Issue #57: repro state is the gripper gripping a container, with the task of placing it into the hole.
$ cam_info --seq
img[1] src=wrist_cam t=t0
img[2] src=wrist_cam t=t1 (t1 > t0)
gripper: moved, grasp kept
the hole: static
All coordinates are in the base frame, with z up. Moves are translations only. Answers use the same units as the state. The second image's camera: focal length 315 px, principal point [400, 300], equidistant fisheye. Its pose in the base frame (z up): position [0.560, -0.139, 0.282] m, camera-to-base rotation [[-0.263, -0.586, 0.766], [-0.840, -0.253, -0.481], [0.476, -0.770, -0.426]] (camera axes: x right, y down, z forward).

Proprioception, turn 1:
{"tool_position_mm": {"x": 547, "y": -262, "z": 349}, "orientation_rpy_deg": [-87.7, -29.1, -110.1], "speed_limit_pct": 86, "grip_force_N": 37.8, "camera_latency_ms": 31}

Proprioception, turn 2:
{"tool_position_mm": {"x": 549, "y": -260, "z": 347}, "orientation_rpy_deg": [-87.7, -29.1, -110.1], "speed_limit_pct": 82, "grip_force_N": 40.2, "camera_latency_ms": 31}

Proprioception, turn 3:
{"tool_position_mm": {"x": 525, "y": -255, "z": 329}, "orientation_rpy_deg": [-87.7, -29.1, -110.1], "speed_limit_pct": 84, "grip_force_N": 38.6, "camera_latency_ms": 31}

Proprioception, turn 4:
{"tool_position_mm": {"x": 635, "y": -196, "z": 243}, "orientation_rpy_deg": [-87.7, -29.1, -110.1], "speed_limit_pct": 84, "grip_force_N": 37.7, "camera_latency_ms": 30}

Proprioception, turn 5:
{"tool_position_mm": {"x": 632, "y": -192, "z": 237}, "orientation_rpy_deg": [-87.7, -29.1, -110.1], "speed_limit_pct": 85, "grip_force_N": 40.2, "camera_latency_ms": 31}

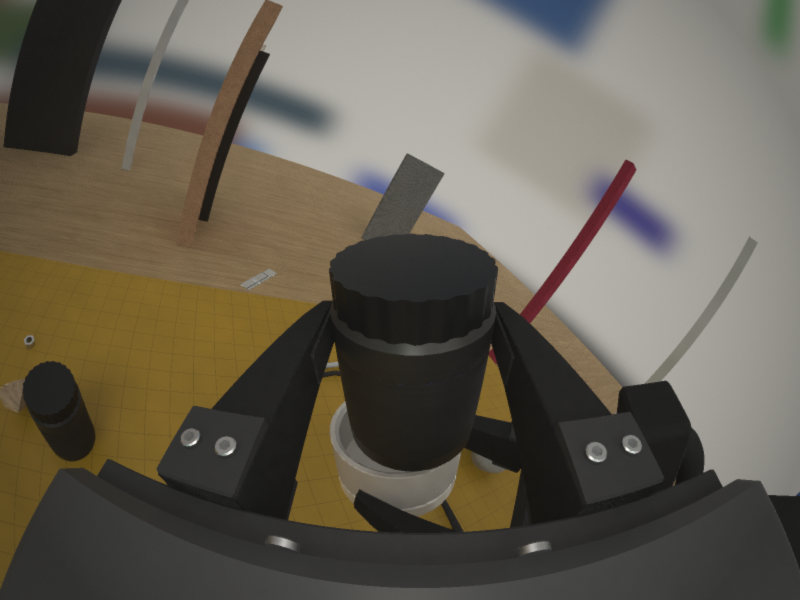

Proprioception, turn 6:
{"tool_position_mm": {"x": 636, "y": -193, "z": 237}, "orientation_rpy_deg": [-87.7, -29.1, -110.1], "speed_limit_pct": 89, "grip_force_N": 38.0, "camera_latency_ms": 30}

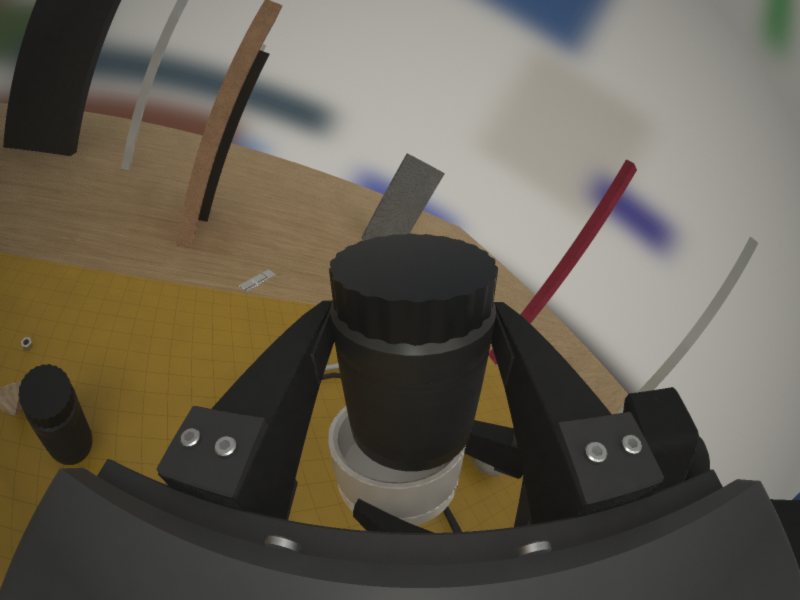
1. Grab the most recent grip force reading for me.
38.0 N
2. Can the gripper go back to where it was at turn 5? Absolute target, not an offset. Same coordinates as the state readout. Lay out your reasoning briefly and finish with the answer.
Now at {"x": 636, "y": -193, "z": 237}
Move by {"x": -4, "y": 1, "z": 0}
x: 636 - 4 = 632
y: -193 + 1 = -192
z: 237 + 0 = 237
=> {"x": 632, "y": -192, "z": 237}
